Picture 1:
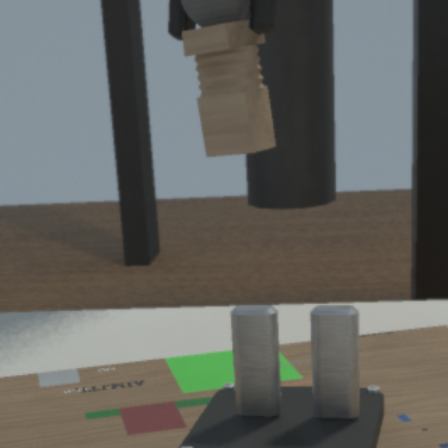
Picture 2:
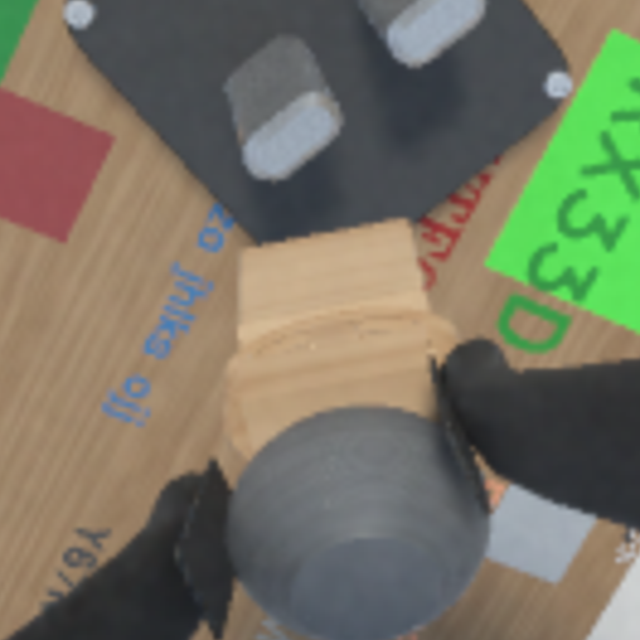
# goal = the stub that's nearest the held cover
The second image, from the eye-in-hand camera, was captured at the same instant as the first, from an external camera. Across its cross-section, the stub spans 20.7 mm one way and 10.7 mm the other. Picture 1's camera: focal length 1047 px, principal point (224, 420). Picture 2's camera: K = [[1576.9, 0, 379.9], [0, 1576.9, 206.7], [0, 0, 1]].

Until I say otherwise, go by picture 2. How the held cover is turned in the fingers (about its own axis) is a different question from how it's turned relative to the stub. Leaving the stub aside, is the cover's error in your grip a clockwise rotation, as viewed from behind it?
Yes

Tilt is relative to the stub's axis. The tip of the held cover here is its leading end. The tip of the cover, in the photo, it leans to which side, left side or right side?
right

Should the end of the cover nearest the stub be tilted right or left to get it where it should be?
left

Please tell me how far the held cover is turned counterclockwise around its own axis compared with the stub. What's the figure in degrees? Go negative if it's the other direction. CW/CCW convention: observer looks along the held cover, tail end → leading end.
-27

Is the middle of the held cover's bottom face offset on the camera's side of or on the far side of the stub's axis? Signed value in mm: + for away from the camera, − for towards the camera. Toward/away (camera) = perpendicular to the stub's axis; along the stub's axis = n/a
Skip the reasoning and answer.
0.9

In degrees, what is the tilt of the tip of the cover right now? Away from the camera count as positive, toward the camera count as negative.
-2°

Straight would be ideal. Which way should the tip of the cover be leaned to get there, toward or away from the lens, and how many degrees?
Away from the lens, 2°
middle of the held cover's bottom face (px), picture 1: (240, 152)
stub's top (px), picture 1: (253, 307)
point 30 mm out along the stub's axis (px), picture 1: (250, 237)
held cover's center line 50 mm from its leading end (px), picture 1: (220, 23)
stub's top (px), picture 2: (294, 140)
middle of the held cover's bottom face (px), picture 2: (332, 280)
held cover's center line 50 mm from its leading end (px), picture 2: (352, 463)
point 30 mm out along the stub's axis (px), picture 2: (313, 192)
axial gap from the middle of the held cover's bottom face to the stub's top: 65.5 mm
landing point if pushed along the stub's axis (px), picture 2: (285, 148)
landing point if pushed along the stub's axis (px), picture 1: (248, 307)
